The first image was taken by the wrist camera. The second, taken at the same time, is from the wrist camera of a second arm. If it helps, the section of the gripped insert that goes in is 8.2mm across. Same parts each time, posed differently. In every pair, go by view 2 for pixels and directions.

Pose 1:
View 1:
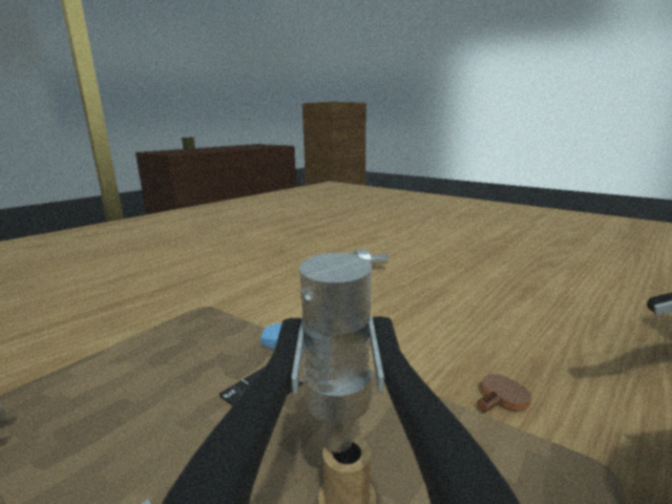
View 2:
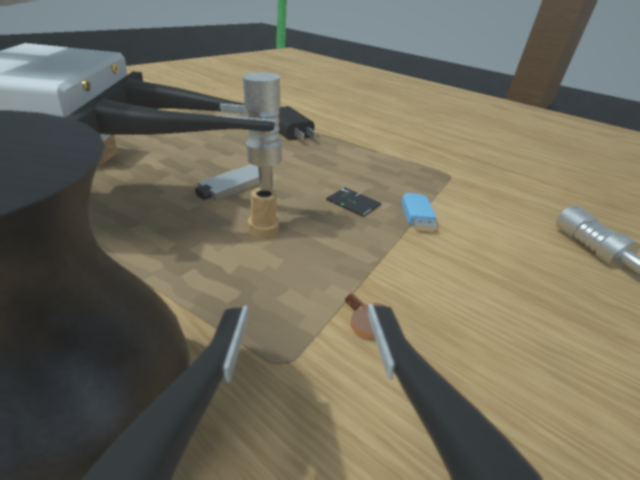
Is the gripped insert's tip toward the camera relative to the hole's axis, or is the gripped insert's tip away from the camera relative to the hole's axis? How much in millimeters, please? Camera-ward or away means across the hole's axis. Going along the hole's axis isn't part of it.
Away, 2.3 mm

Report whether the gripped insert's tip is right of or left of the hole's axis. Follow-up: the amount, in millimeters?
Right, 1.2 mm

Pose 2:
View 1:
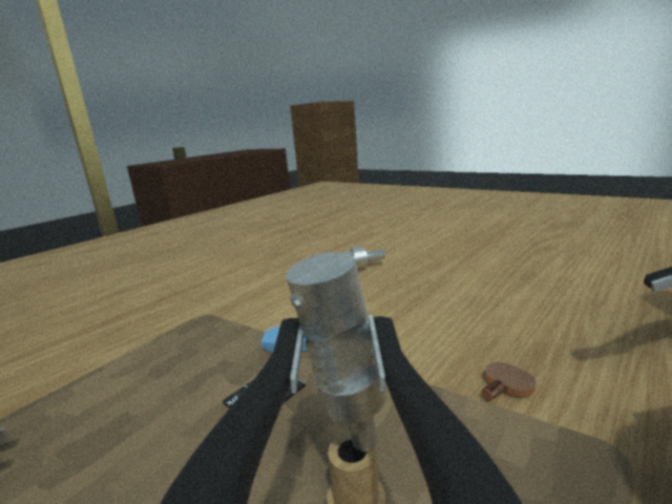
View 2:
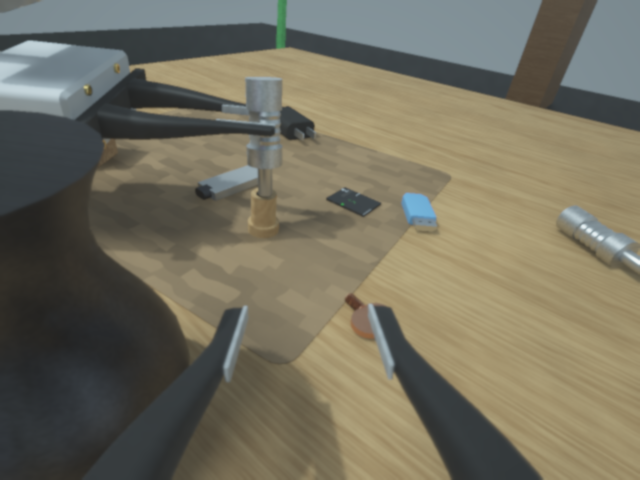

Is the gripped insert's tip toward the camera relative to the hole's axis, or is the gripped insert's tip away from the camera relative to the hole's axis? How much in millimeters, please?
Toward, 4.6 mm

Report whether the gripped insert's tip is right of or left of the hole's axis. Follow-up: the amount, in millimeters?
Right, 0.7 mm
